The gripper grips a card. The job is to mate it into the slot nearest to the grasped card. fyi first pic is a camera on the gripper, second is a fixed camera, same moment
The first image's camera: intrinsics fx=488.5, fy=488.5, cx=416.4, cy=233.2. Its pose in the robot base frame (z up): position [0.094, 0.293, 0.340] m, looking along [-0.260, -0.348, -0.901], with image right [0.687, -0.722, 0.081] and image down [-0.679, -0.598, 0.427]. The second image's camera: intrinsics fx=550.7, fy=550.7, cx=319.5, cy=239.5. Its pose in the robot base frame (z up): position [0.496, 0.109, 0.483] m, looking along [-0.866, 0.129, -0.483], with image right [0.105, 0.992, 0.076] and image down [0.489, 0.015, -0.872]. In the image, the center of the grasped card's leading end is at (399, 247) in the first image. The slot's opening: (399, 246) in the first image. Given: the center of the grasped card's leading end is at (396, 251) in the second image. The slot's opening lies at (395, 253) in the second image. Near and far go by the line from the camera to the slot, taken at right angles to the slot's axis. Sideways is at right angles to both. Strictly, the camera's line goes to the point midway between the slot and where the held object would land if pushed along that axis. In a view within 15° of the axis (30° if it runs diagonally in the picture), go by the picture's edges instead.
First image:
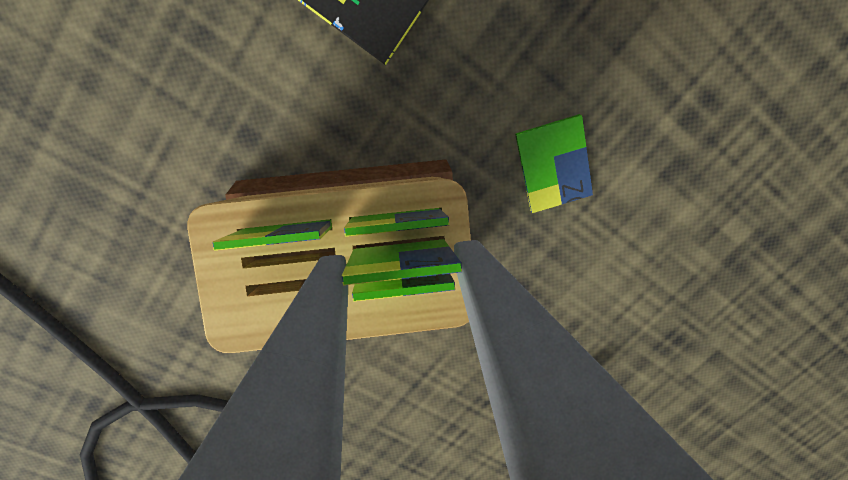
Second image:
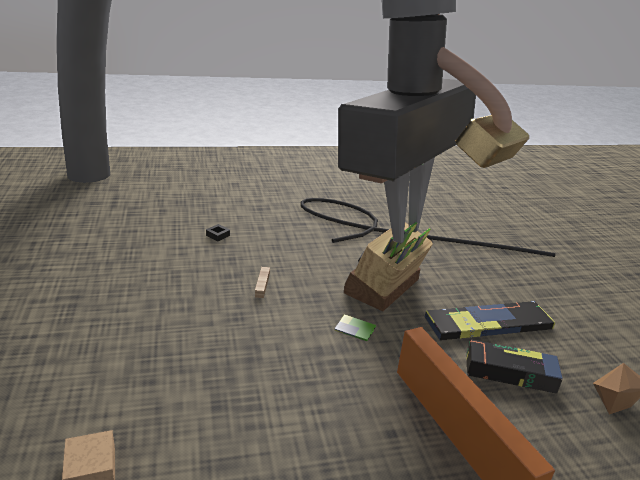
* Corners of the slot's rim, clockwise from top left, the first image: (352, 245), (444, 235), (445, 246), (353, 256)
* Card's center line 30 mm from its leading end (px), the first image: (402, 271)
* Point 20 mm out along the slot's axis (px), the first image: (400, 260)
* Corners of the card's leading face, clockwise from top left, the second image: (389, 255), (401, 246), (403, 247), (391, 257)
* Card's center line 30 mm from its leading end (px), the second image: (409, 228)
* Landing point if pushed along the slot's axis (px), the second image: (395, 253)
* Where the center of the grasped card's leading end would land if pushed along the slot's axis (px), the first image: (399, 246)
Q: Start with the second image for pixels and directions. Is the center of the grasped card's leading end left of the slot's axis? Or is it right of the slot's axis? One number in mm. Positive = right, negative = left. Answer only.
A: -0.1
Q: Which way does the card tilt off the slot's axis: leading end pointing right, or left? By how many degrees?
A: 0°
